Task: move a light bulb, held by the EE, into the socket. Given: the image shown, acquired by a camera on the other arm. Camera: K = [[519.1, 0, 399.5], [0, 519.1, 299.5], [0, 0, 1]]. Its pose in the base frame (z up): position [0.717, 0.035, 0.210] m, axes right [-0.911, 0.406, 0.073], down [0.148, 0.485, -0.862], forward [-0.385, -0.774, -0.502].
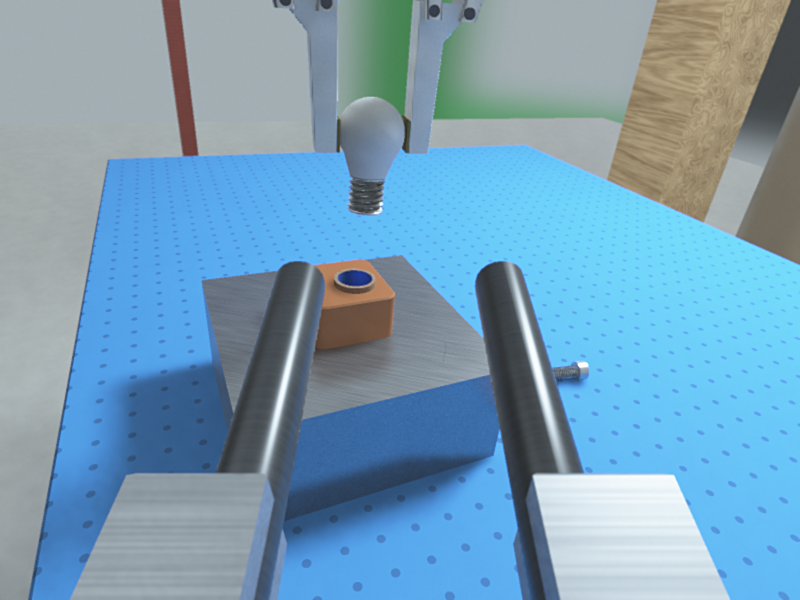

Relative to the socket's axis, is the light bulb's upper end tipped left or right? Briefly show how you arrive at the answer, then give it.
Leading end at (364, 211)
50 mm back along its center line: (374, 99)
If it were straight, that would be at (369, 100)
The difference has a component of 4.9 px right
At about 2.33 px/mm, that's 4.9 / 2.33 = 2.1 mm
Its upper end leans asin(2.1 / 50) = 2° that way, so its leading end points left
Answer: right

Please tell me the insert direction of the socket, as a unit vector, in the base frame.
[0.00, 0.00, -1.00]

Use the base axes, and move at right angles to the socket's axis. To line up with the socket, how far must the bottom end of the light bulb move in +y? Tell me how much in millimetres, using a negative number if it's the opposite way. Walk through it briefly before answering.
Move right ≈ -3.5 mm, along [-0.93, 0.36, 0.00]
Move away from the camera ≈ -2.1 mm, along [-0.36, -0.93, 0.00]
y: -3.5 × 0.36 + -2.1 × -0.93 = 0.7 mm
Answer: 0.7

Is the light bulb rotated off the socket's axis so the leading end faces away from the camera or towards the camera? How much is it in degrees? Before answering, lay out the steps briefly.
If it were straight, the light bulb would be seen about 69° from end-on
It's seen about 75° from end-on
Its upper end leans 75 - 69 = 6° away from the camera, so its leading end points towards the camera
Answer: 6 degrees towards

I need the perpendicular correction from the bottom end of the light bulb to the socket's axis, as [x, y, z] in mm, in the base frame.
[4.0, 0.7, 0.0]

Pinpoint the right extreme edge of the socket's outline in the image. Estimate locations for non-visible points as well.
(372, 278)

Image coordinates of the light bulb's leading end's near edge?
(364, 215)

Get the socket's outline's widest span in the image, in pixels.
35

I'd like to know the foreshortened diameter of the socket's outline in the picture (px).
16

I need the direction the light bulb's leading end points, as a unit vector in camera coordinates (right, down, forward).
[-0.11, 0.90, 0.42]

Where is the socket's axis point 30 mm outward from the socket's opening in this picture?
(356, 222)

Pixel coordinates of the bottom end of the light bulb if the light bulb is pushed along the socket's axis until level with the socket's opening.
(362, 276)
